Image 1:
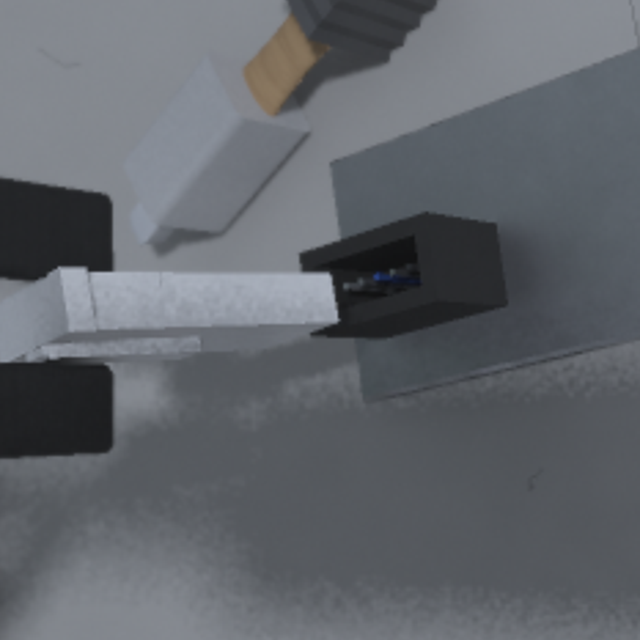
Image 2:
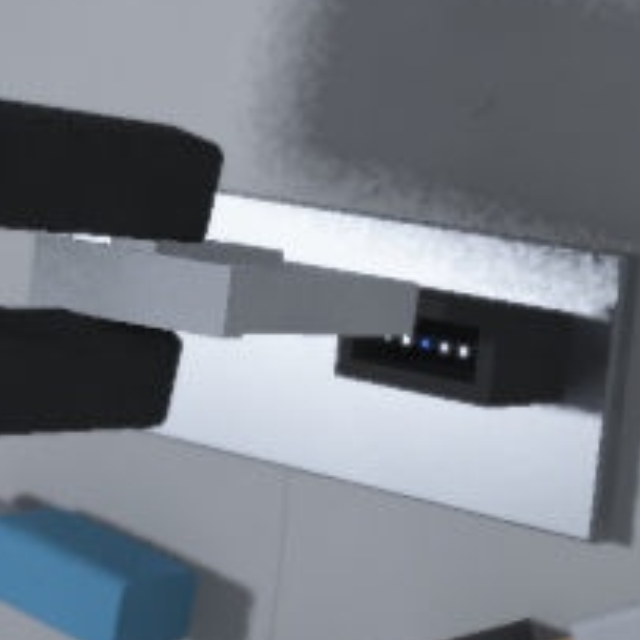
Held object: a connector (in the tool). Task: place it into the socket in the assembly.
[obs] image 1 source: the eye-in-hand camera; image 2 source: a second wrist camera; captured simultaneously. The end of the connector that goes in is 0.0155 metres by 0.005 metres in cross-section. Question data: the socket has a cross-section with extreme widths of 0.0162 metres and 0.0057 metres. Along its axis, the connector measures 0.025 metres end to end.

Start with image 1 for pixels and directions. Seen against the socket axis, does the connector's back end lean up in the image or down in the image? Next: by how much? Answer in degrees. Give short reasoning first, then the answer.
Leading end at (298, 312)
20 mm back along its center line: (86, 317)
If it were straight, that would be at (106, 302)
The difference has a component of 17.5 px down in the image
At about 11.08 px/mm, that's 17.5 / 11.08 = 1.6 mm
Its back end leans asin(1.6 / 20) = 5° that way, so its leading end points up in the image
=> down, 5 degrees
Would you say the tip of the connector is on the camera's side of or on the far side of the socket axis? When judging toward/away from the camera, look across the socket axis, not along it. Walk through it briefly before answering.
Image 1: leading end at (298, 312), socket at (365, 276)
Image 2: leading end at (343, 296), socket at (413, 343)
Let g be the gap along the axis, d the offset away from image 1's camera, and s the offset downward in image 1
s ≈ 4.5 mm
In image 1 it looks 6.3 mm out along the axis: 0.75 g + 0.66 d - 0.01 s = 6.3
In image 2 it looks 6.0 mm out along the axis: 0.71 g - 0.64 d - 0.28 s = 6.0
Solving: g = 9.3 mm, d = -1.0 mm
=> camera's side
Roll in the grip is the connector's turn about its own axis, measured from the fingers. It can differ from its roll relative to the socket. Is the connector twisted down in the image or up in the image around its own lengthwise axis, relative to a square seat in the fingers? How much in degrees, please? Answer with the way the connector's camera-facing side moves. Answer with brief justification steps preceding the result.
Across its leading end, its midline runs from (294, 289) to (302, 336)
Square in the fingers, that would run from (296, 288) to (300, 336)
So it's rolled about 10° up in the image
=> up, 10 degrees
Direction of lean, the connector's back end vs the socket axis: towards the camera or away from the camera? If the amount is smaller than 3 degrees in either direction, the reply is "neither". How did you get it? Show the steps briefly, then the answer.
If it were straight, the connector would be seen about 51° from end-on
It's seen about 62° from end-on
Its back end leans 62 - 51 = 11° away from the camera, so its leading end points towards the camera
=> away
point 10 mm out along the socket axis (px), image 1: (288, 268)
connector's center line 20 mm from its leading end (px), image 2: (175, 288)
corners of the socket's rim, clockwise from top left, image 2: (355, 304), (480, 327), (473, 384), (350, 359)
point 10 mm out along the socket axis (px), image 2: (330, 344)
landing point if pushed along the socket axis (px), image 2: (420, 298)
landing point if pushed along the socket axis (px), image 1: (370, 316)
